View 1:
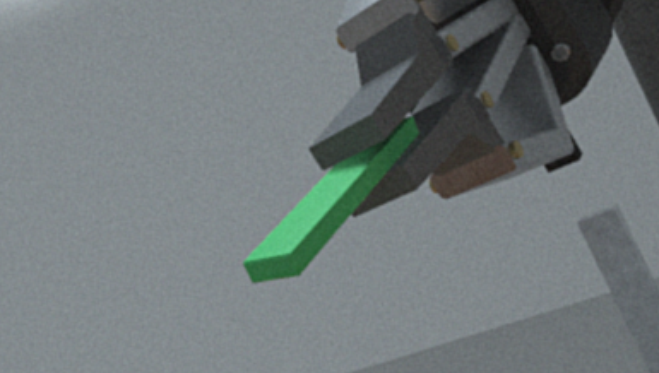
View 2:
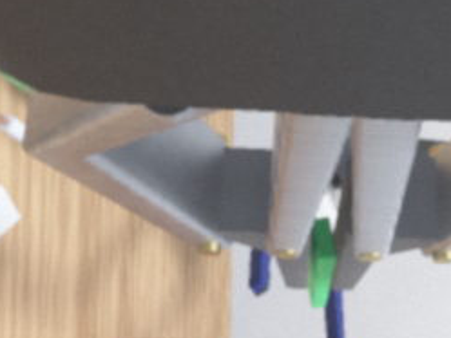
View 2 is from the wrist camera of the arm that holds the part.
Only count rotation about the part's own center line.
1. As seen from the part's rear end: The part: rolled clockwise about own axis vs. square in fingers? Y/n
No
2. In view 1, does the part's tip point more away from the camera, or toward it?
Toward
